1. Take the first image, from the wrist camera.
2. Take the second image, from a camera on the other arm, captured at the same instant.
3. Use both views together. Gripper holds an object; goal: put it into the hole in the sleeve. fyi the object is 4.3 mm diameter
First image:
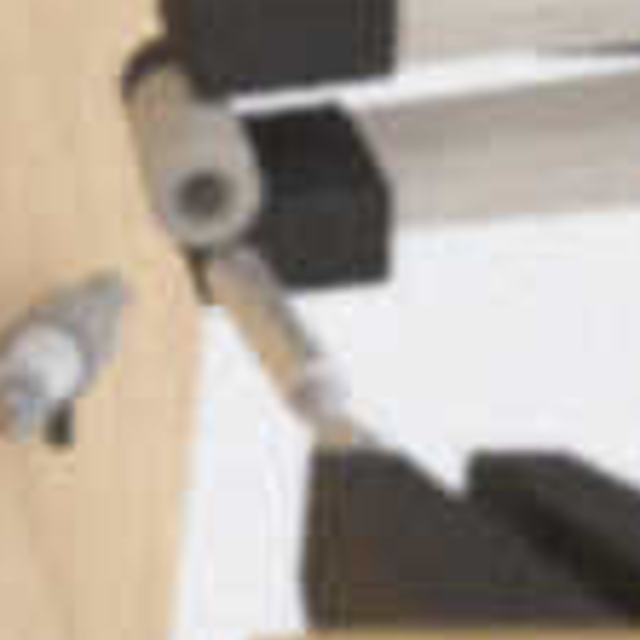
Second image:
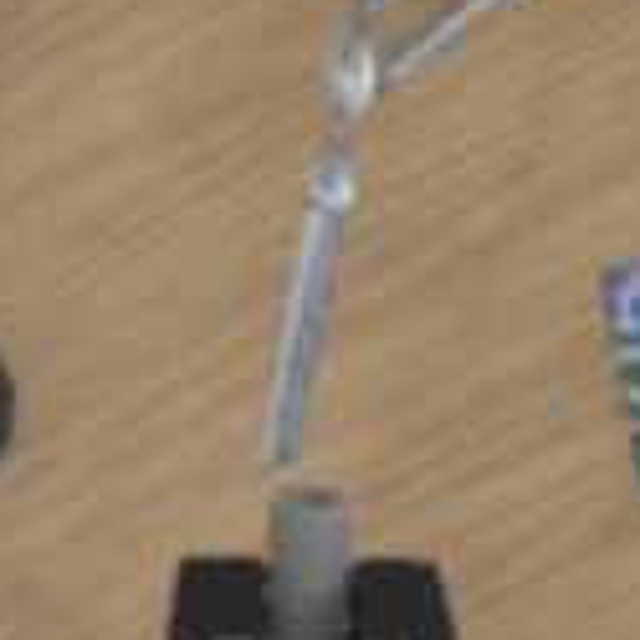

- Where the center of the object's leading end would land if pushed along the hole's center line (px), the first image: (224, 242)

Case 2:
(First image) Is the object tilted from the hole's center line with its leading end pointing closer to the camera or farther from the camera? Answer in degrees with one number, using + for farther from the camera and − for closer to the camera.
8

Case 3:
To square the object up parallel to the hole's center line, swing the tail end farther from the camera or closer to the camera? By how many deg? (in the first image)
8 deg farther
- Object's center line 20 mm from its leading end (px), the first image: (296, 365)
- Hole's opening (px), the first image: (204, 198)

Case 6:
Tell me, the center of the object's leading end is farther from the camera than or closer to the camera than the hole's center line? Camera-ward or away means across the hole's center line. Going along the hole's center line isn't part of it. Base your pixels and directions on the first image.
Farther

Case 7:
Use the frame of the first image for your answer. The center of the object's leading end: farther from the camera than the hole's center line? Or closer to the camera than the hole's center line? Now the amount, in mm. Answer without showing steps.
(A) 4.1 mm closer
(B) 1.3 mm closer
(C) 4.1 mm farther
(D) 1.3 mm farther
C
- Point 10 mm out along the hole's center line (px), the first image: (222, 260)
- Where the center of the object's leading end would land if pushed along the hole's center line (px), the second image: (273, 502)
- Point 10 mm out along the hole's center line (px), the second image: (315, 403)
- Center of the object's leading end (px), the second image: (274, 458)
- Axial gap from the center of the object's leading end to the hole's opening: 4.6 mm
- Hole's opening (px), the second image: (311, 498)

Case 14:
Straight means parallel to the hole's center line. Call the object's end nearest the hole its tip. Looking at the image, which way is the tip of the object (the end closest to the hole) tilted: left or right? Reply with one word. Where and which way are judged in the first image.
left

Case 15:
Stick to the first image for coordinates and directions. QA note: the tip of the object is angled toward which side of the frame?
Left
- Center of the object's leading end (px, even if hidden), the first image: (232, 271)
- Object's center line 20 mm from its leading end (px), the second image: (313, 263)
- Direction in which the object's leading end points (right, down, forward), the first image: [-0.07, -0.41, 0.91]

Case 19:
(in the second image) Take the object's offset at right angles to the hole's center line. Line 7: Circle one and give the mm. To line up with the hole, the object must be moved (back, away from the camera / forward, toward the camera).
Back, away from the camera, 1.5 mm

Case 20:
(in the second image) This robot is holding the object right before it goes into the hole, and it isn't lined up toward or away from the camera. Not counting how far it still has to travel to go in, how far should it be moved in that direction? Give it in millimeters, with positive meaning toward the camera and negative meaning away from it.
-1.5 mm

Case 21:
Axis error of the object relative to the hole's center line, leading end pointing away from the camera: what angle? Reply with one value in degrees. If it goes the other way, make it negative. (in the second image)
4

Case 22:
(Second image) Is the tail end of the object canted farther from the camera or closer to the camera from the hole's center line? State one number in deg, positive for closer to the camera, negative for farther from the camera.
4

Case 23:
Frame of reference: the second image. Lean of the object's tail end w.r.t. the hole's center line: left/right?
Right
